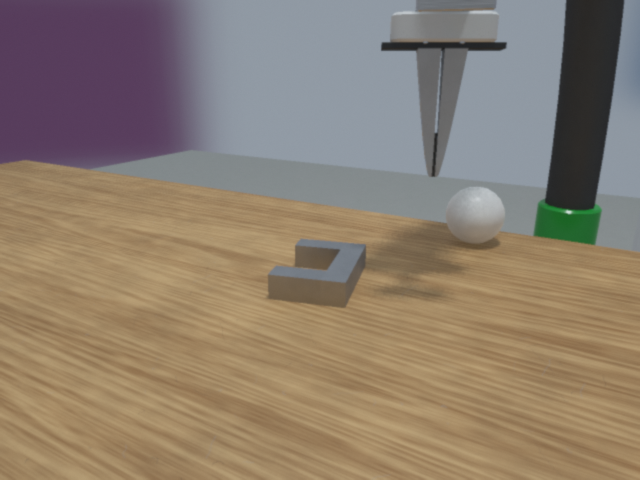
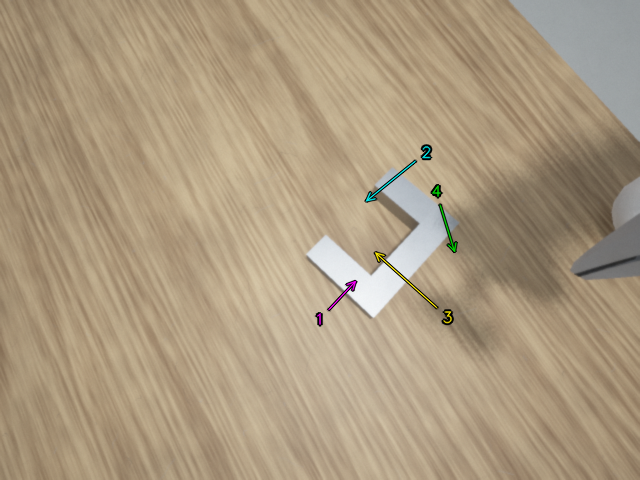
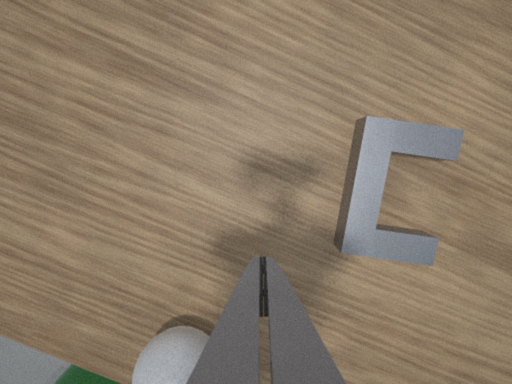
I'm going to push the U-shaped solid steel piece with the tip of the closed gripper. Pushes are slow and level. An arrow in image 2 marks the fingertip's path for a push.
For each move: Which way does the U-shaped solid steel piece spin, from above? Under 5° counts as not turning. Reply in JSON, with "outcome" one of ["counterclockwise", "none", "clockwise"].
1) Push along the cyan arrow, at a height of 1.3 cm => {"outcome": "counterclockwise"}
